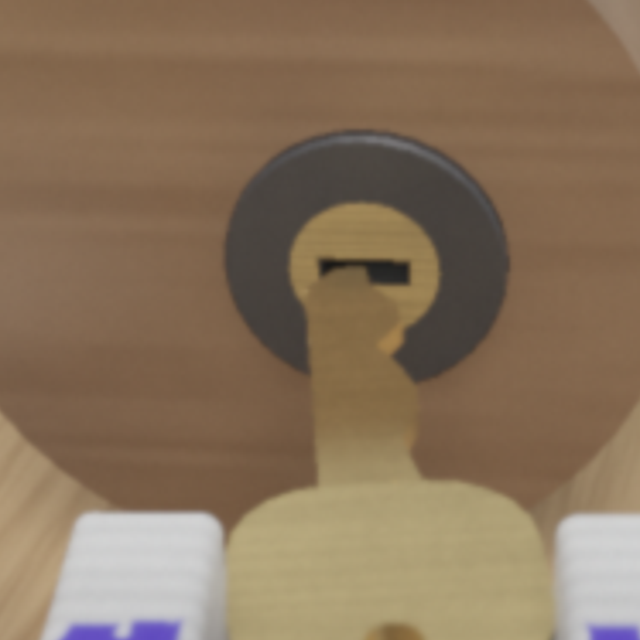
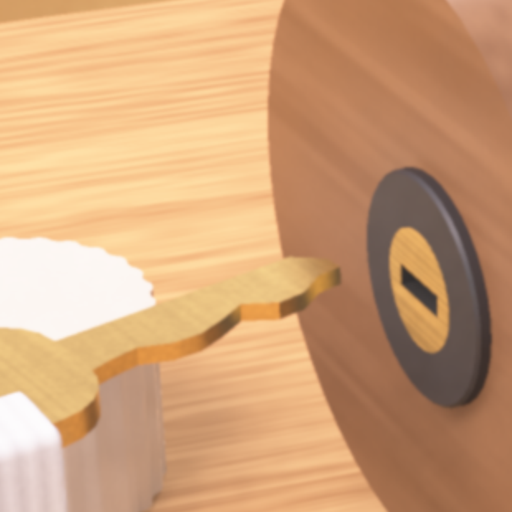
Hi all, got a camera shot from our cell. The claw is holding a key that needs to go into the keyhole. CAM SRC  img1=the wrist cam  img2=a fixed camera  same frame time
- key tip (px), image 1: [351, 278]
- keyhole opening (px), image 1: [364, 271]
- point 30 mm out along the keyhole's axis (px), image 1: [321, 451]
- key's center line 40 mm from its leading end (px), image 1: [383, 563]
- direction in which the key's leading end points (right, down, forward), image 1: [-0.04, -0.62, 0.78]
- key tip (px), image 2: [334, 271]
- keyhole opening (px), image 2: [419, 290]
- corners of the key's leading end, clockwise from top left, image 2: [327, 258], [340, 266], [341, 284], [327, 275]
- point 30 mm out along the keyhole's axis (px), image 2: [167, 353]
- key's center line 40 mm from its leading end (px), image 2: [9, 389]
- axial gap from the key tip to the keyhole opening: 10.4 mm
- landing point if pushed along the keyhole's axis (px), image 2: [419, 250]
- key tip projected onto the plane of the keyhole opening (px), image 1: [364, 223]
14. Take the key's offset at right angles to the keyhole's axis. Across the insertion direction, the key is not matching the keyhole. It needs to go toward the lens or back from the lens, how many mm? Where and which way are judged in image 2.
Back from the lens, 2.7 mm.
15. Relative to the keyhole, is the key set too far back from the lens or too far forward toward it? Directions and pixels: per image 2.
Too far forward toward the lens, 2.7 mm.
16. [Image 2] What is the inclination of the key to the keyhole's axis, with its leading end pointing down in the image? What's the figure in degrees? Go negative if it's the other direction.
-5
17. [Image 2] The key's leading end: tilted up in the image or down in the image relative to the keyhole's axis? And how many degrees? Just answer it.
up, 5 degrees
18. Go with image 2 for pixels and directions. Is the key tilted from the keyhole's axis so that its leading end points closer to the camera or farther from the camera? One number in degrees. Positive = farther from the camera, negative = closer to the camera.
8
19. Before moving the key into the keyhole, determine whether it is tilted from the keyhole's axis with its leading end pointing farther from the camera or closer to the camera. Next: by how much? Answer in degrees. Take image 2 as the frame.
farther, 8 degrees
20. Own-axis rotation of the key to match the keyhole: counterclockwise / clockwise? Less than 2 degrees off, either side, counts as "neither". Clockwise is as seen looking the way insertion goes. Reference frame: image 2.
neither
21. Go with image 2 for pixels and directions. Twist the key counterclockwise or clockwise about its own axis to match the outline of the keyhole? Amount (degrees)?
0 degrees
